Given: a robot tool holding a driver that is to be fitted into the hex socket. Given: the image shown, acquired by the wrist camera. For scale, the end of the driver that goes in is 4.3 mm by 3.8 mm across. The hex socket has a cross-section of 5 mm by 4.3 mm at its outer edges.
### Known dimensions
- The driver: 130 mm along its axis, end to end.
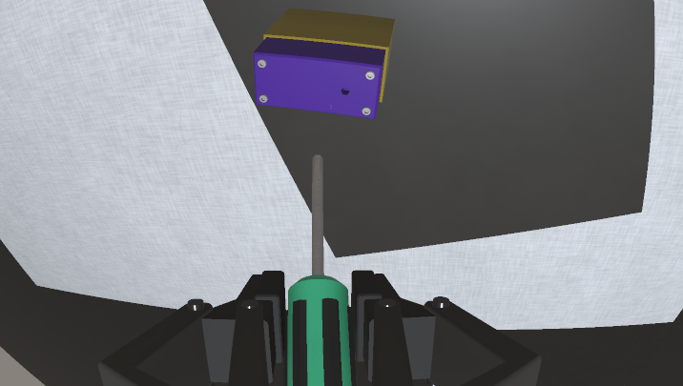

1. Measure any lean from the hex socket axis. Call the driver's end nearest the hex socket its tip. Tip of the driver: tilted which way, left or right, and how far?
14° to the left

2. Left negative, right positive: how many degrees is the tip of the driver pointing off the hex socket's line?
-14°

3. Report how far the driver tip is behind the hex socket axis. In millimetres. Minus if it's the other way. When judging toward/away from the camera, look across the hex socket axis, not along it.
0.7

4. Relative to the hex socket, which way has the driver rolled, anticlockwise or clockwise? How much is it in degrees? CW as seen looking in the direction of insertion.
Unclear from this view: probably between 10 deg clockwise and 24 deg anticlockwise. A closer look or another angle would help.

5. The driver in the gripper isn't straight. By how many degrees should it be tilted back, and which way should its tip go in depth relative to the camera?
8°, tip away from the camera

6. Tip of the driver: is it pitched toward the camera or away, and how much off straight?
Toward, 8°
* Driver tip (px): (317, 157)
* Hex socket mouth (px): (345, 91)
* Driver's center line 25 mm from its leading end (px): (317, 205)
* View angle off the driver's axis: 48 deg
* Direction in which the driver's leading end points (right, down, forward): [-0.07, -0.81, 0.59]
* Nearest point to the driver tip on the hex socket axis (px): (322, 157)
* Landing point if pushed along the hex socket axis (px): (341, 91)
